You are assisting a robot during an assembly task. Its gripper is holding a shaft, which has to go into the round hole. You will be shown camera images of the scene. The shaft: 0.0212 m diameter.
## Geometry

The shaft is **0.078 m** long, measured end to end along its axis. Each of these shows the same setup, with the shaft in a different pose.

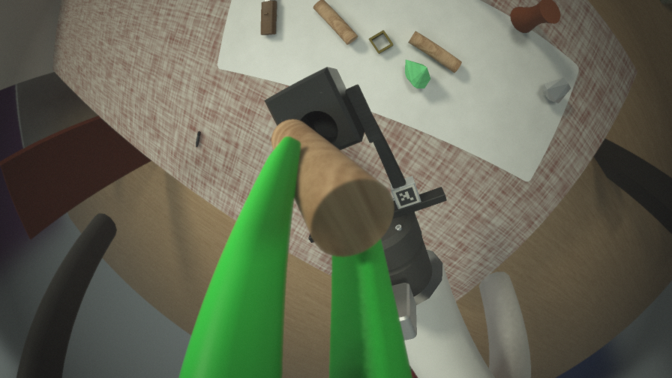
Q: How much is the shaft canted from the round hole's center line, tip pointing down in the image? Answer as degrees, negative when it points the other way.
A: -1

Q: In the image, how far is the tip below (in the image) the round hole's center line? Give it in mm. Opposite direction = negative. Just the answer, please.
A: 3

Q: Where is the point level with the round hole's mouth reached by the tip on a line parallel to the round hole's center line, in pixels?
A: (296, 136)

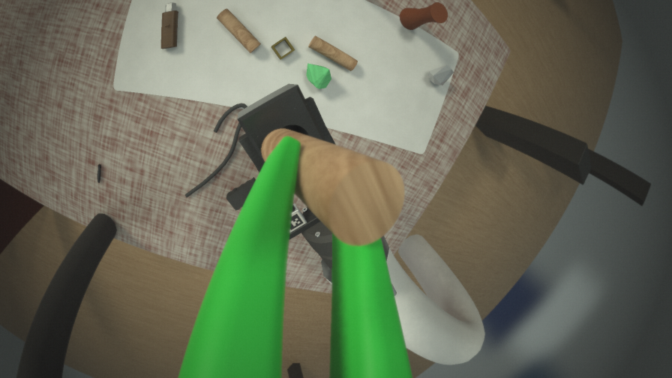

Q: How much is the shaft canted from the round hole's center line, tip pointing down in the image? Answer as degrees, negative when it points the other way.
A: 5

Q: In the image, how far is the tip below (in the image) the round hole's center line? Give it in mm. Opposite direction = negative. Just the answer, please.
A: -2

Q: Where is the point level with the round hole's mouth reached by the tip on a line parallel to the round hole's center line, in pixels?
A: (277, 141)

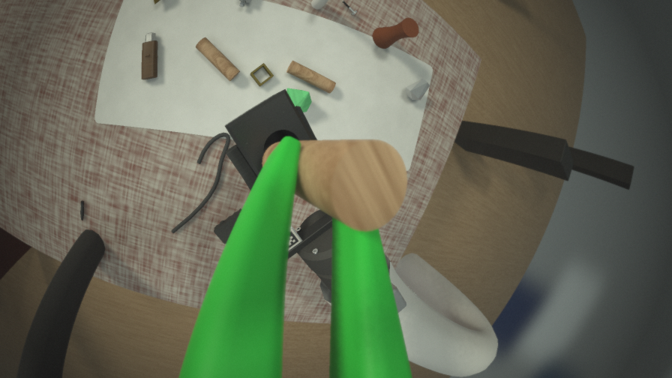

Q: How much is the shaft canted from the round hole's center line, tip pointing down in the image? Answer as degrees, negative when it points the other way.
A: 5

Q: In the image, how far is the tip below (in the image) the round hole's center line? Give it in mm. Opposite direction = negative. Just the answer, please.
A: 5

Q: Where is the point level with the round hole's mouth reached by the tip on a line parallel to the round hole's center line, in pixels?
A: (277, 158)

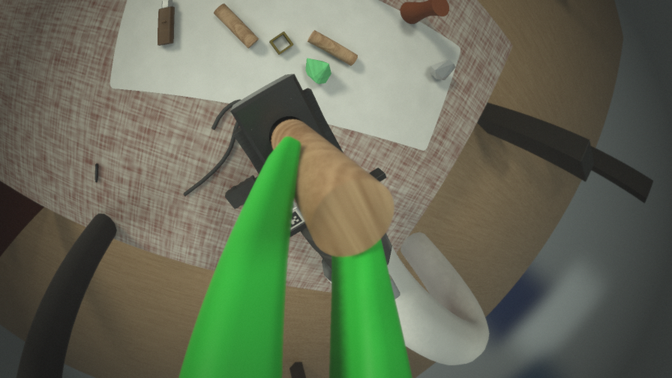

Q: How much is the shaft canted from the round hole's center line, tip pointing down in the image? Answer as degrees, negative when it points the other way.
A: 0

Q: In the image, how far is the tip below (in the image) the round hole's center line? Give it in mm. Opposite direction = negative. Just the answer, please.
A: 0

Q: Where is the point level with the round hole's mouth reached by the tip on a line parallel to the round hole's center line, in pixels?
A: (288, 135)

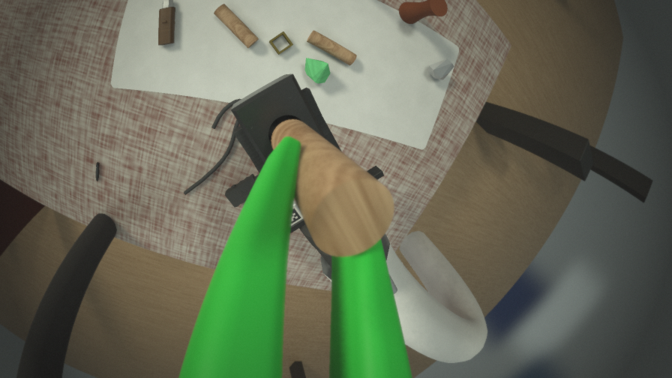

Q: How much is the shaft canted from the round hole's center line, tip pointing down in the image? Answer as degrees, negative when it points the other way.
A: 0

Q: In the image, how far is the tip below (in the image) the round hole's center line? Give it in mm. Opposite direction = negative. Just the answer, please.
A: 0

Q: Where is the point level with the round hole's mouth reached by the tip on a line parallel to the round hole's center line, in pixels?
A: (287, 133)

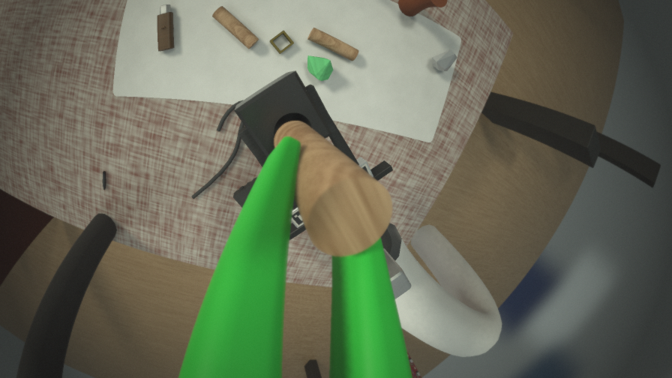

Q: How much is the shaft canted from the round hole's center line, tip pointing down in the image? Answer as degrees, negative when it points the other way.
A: 1

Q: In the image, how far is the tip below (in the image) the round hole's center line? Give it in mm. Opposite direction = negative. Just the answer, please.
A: 2

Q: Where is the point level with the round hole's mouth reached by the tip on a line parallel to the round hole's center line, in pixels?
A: (290, 136)

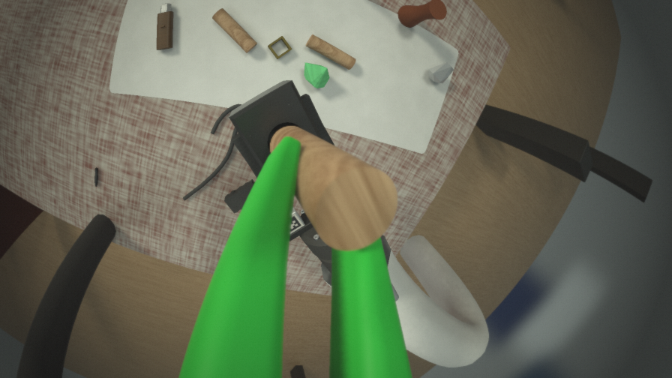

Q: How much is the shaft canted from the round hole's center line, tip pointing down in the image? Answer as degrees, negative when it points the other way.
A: 3

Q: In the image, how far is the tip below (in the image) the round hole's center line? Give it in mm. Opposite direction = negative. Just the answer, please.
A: 0

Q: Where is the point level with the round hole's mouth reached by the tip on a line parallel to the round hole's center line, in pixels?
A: (286, 141)

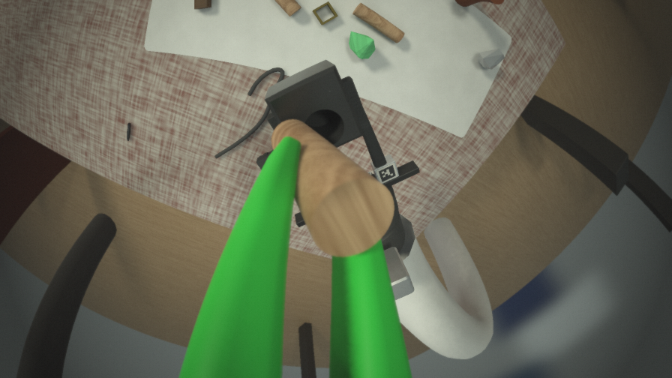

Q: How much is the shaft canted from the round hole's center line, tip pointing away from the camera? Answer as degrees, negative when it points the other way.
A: 7

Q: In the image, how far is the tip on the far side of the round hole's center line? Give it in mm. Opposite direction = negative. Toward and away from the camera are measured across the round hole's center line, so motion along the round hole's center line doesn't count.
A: 0

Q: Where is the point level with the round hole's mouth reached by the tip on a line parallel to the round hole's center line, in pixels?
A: (291, 136)
